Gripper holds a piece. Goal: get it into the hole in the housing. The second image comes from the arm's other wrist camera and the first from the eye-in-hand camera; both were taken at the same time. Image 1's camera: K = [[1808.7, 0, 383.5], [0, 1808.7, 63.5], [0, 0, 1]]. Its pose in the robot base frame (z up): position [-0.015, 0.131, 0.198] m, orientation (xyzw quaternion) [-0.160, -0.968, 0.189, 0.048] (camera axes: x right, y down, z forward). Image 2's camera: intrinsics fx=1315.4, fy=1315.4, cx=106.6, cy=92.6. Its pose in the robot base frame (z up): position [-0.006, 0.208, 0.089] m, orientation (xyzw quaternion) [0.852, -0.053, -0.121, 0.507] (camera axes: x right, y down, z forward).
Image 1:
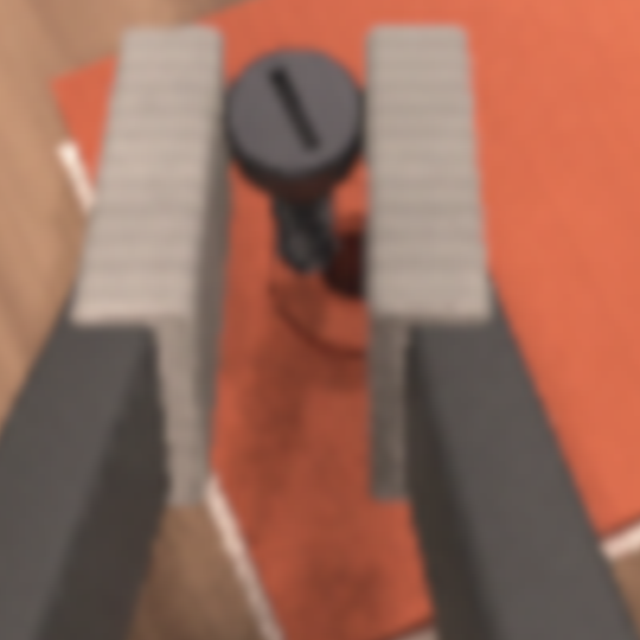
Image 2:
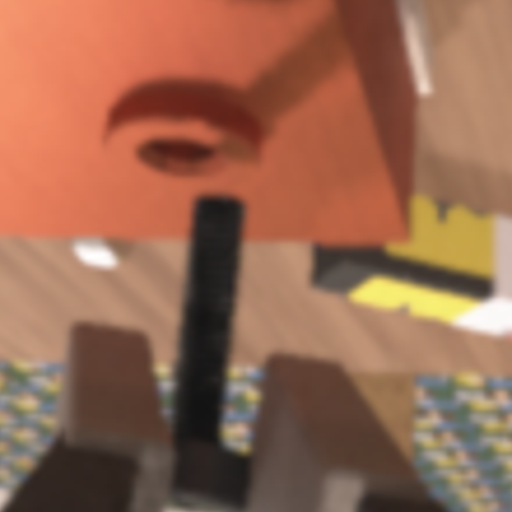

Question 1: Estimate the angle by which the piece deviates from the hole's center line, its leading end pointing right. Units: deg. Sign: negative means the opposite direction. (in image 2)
-1.0

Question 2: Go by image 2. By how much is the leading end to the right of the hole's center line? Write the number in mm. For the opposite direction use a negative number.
+5

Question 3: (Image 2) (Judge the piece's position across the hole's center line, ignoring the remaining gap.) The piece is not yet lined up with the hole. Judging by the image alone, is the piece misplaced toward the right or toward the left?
Toward the right

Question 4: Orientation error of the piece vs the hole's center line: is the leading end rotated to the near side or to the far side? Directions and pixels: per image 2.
near side

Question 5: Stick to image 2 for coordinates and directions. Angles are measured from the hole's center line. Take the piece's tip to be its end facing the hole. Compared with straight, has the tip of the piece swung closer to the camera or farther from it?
closer

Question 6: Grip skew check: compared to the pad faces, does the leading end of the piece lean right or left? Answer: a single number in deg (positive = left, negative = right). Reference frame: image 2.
0.0
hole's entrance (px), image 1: [355, 261]
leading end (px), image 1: [306, 246]
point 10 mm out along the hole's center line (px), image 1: [357, 230]
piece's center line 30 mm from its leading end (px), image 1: [294, 112]
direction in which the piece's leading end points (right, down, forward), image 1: [-0.01, 0.44, 0.90]
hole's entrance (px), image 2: [181, 157]
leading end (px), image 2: [220, 201]
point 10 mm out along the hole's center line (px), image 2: [168, 246]
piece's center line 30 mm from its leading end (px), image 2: [188, 499]
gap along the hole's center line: 4 mm
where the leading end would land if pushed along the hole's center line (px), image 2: [224, 167]
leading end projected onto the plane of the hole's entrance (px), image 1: [306, 258]
